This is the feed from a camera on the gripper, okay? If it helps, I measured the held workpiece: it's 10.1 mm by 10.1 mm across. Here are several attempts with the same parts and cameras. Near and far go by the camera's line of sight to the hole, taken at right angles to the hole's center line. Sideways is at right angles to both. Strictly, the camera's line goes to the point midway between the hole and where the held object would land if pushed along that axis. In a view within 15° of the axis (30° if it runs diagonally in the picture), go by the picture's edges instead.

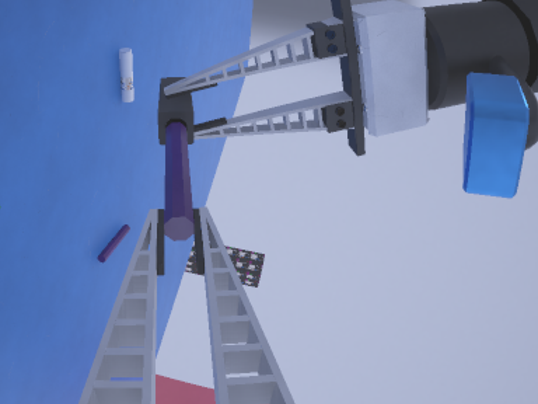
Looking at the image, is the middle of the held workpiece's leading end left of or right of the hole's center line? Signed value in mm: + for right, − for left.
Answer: 0
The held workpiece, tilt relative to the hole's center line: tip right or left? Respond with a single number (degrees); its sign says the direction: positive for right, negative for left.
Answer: 0
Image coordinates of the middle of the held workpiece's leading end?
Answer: (176, 131)
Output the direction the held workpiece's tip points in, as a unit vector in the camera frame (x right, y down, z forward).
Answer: [-0.04, -0.55, 0.83]

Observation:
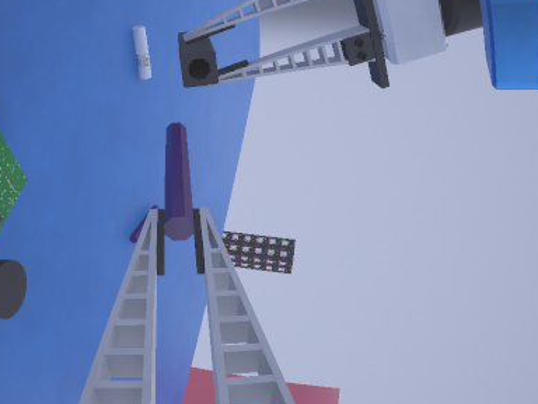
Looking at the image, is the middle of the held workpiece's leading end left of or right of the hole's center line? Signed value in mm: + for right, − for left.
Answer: -15
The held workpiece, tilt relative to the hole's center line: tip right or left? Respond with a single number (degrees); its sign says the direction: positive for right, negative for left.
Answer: 0
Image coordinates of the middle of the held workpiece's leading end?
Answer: (176, 131)
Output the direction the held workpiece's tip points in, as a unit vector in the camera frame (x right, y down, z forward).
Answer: [-0.04, -0.55, 0.83]

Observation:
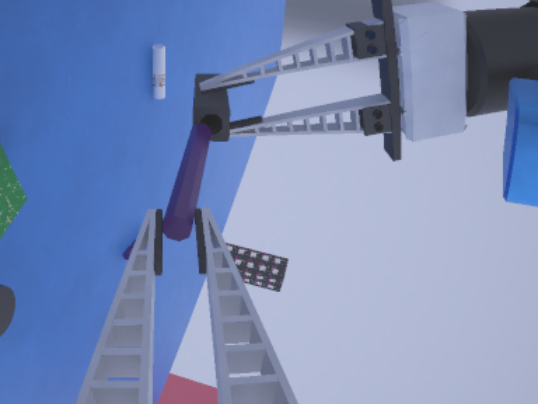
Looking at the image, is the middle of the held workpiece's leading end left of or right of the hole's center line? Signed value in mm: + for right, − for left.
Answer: -5
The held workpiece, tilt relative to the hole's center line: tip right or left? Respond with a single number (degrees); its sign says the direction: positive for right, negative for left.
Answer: 5
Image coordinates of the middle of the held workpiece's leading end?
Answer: (200, 132)
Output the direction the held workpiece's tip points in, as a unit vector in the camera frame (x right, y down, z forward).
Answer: [0.13, -0.55, 0.83]

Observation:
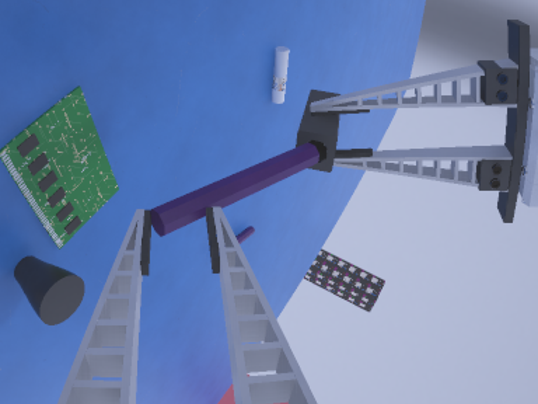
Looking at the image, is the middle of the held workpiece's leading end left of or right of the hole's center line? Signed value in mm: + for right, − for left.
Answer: -2
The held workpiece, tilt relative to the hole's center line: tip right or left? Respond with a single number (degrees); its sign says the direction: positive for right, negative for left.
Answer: 34
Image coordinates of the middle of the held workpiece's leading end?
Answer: (310, 154)
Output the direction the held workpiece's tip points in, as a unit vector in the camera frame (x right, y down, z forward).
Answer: [0.82, -0.36, 0.45]

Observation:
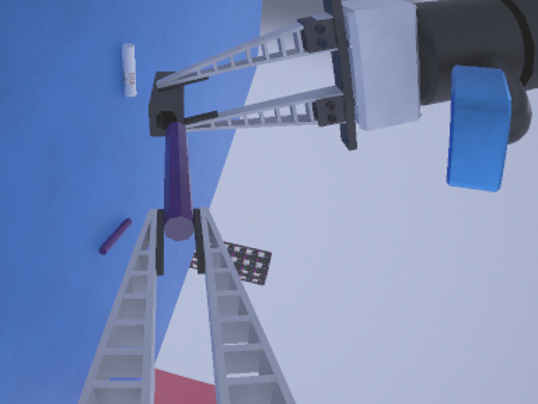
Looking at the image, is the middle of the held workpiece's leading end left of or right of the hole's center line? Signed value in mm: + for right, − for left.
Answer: 5
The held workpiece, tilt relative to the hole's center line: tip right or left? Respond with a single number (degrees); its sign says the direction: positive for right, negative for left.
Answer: -2
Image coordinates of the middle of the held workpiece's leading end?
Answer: (176, 131)
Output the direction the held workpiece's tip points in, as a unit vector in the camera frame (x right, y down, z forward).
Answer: [-0.04, -0.55, 0.83]

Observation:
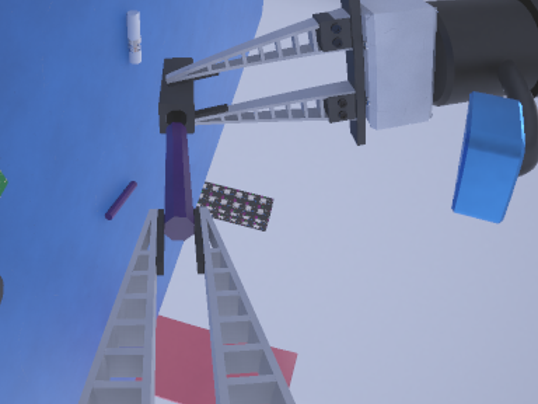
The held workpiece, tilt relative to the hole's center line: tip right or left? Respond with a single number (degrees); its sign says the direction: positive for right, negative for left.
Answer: -2
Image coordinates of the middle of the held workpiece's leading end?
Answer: (176, 131)
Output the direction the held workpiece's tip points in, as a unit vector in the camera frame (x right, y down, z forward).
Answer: [-0.04, -0.55, 0.83]

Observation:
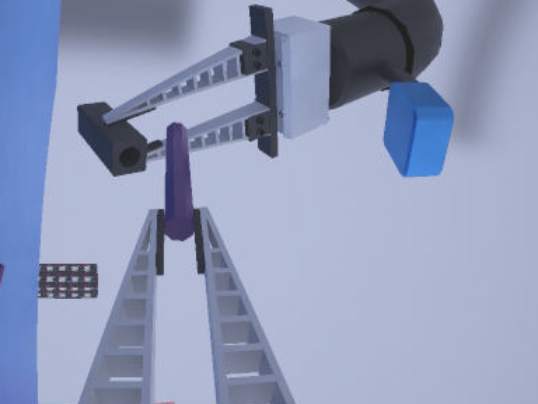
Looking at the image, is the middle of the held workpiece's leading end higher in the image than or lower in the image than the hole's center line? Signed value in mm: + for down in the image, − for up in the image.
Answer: -25
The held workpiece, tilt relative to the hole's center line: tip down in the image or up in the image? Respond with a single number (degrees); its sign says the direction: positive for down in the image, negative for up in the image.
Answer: -20
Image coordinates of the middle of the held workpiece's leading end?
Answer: (176, 131)
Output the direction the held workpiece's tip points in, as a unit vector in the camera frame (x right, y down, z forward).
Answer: [-0.04, -0.55, 0.83]

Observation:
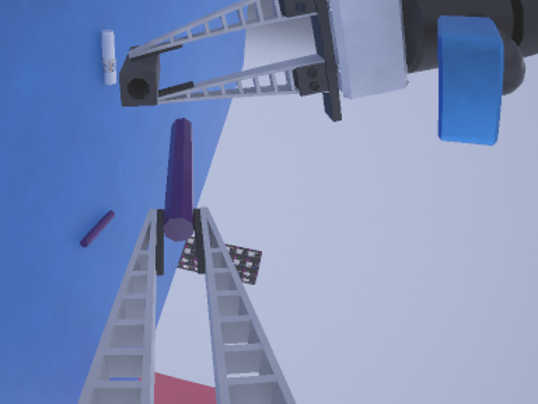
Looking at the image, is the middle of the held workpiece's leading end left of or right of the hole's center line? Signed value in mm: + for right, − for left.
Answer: 23
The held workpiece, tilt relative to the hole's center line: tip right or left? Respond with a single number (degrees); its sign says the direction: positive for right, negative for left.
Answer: 2
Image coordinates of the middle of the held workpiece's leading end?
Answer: (182, 127)
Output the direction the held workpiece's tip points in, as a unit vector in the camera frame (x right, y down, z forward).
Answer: [0.00, -0.58, 0.81]
